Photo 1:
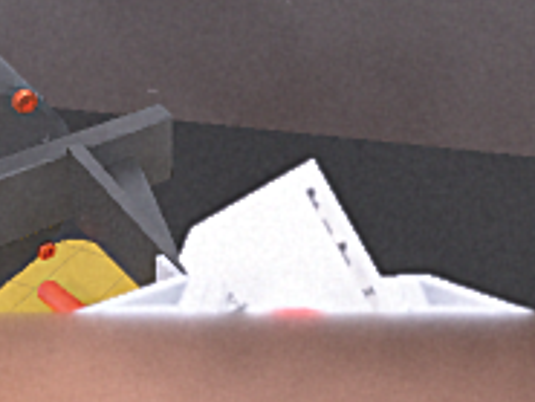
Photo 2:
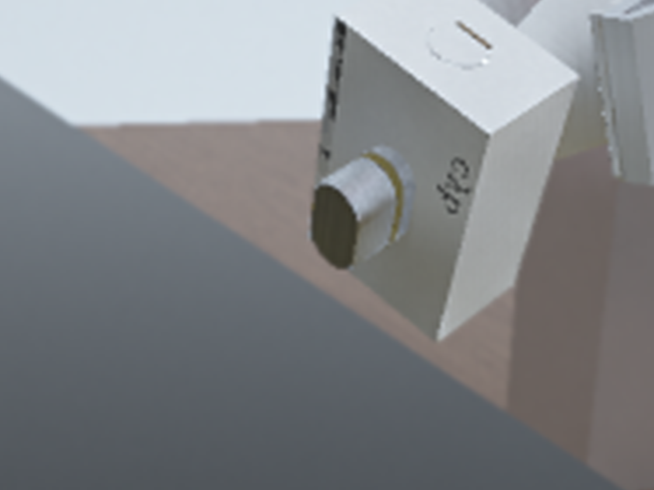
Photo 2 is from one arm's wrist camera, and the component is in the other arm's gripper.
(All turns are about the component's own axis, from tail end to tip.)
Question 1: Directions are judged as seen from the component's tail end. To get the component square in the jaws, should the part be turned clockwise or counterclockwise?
clockwise

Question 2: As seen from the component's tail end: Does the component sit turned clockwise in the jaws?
no

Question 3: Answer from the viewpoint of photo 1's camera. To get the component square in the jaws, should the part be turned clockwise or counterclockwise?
clockwise

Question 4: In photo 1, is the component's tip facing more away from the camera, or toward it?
away
